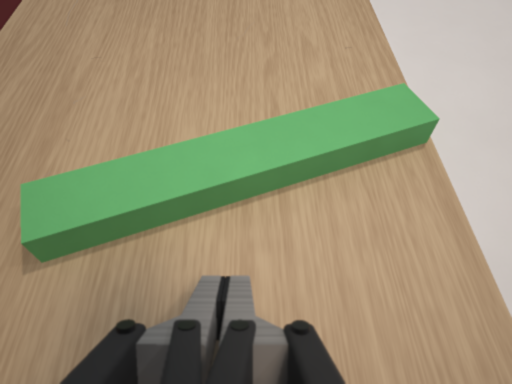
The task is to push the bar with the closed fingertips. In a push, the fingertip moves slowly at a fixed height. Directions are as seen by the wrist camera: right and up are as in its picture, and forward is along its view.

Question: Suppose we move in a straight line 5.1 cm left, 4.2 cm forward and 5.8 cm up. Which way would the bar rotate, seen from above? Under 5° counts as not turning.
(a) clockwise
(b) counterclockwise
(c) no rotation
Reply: a

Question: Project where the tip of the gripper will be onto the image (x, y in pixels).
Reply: (126, 145)

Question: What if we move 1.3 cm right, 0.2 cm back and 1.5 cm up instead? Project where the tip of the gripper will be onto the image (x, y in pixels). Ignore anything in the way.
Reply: (262, 251)
